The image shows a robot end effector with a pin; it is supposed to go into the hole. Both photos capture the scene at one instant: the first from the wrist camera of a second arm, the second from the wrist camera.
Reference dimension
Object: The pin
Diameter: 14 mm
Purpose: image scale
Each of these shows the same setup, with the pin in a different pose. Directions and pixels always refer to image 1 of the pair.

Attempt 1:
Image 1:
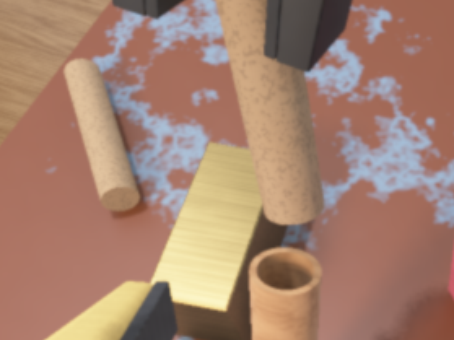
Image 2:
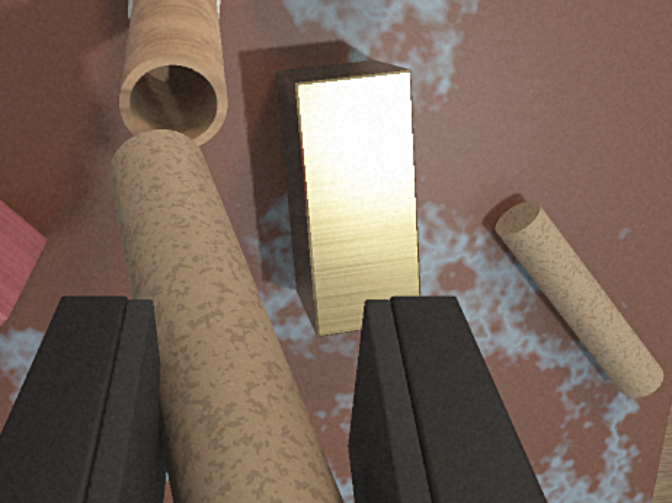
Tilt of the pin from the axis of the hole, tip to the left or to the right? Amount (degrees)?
10 degrees right

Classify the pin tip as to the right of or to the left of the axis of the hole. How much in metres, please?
0.0019 m right

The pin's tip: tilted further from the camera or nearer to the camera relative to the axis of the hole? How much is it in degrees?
3 degrees nearer
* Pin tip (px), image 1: (294, 207)
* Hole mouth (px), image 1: (285, 270)

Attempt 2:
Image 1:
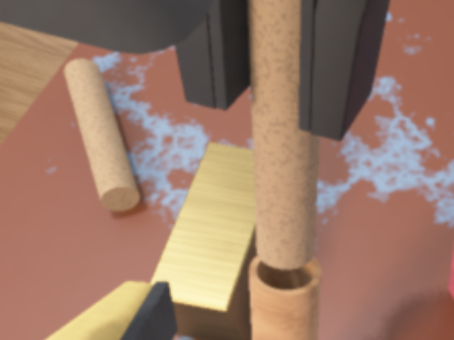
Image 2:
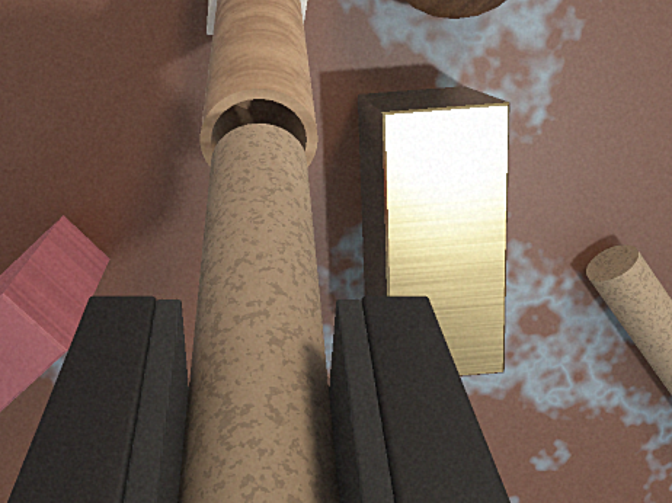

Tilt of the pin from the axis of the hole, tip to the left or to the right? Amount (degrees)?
0 degrees

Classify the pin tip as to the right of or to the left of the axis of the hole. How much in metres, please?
0.0000 m

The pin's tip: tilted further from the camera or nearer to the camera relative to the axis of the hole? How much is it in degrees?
0 degrees
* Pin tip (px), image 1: (285, 250)
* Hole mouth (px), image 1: (285, 270)

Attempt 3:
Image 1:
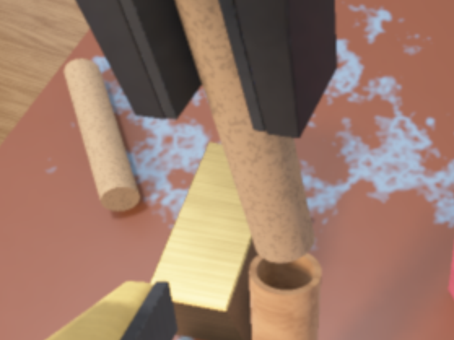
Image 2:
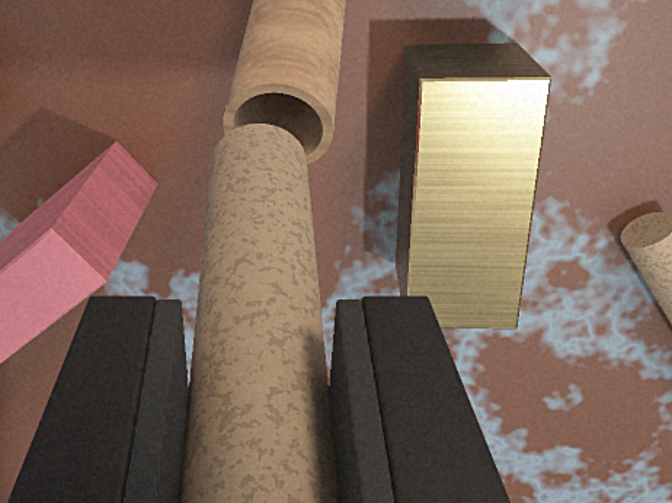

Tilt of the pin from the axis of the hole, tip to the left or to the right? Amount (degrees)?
11 degrees right

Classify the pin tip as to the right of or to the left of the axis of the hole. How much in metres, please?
0.0003 m left

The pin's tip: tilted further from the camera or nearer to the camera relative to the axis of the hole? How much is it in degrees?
7 degrees further
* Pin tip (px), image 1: (284, 240)
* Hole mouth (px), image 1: (285, 270)

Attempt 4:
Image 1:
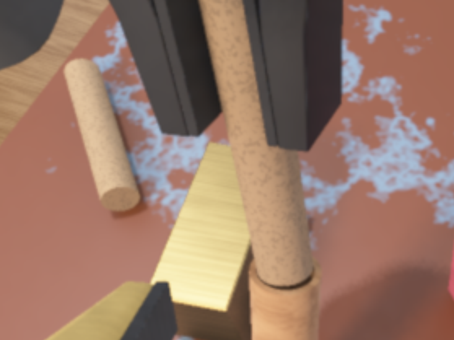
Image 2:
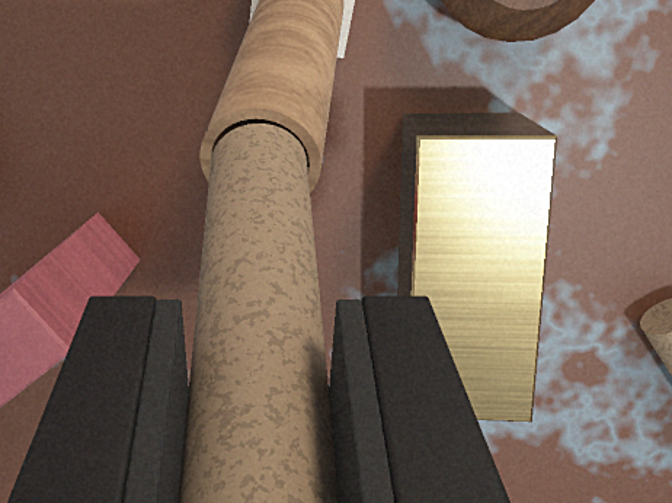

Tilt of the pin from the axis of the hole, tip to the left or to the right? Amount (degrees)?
8 degrees right

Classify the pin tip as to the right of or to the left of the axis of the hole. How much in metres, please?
0.0001 m left

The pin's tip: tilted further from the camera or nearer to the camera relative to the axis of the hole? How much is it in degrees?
3 degrees nearer
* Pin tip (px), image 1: (285, 267)
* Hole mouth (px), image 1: (285, 270)

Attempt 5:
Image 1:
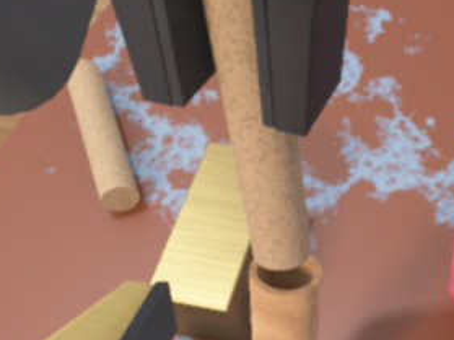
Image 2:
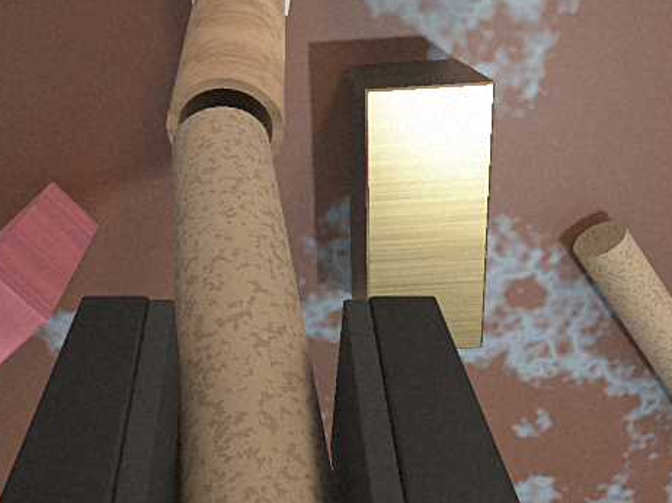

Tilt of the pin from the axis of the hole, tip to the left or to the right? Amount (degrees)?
7 degrees right

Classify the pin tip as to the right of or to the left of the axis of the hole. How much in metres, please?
0.0008 m left

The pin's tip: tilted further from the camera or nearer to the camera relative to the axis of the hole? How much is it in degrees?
3 degrees nearer
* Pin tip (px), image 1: (282, 251)
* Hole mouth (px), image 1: (285, 270)

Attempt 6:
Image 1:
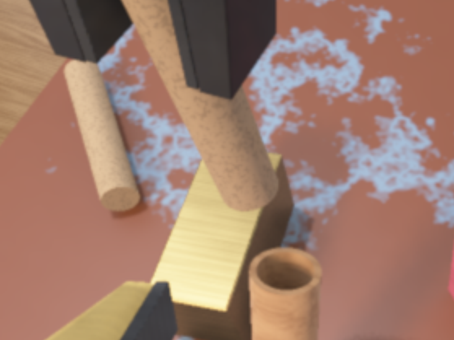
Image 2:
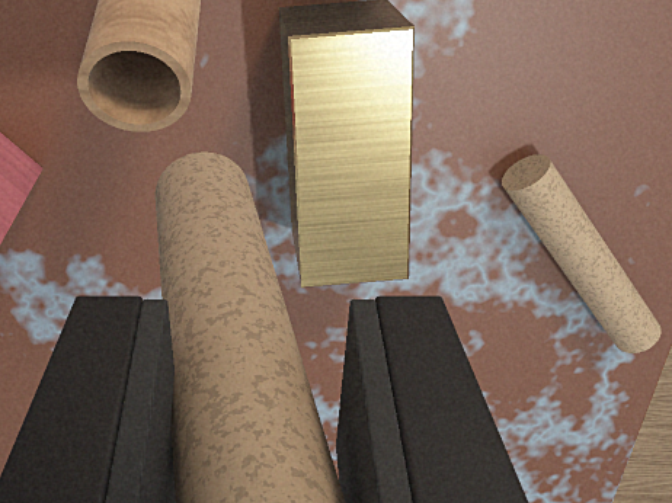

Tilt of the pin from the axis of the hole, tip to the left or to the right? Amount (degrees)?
15 degrees right

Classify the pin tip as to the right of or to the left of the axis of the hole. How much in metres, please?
0.0083 m left

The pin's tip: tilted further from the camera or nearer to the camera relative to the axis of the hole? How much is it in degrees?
13 degrees further
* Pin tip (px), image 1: (250, 188)
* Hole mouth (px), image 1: (285, 270)
